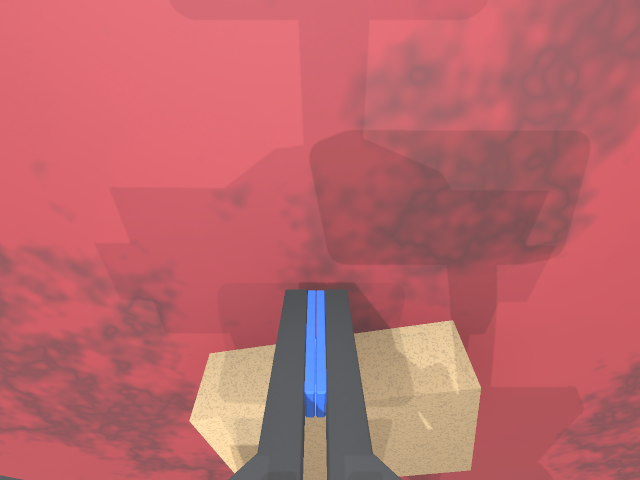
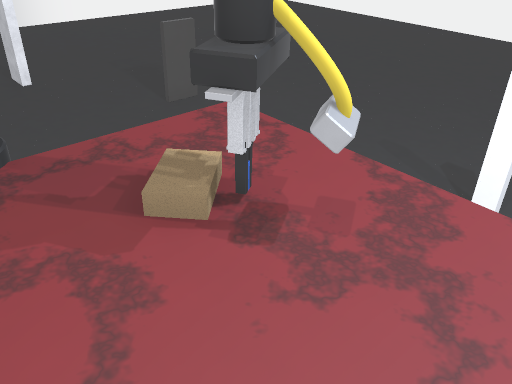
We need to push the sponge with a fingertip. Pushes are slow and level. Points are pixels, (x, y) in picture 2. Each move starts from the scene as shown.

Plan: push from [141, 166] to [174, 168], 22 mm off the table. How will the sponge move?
It slides, and turns clockwise by about 15° (seen from above).

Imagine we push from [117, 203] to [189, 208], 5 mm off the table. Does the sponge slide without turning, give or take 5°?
No

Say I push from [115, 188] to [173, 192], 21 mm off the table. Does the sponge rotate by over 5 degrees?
Yes

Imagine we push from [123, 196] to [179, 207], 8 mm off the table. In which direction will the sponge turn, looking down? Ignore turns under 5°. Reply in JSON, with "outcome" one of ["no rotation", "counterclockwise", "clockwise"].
{"outcome": "counterclockwise"}
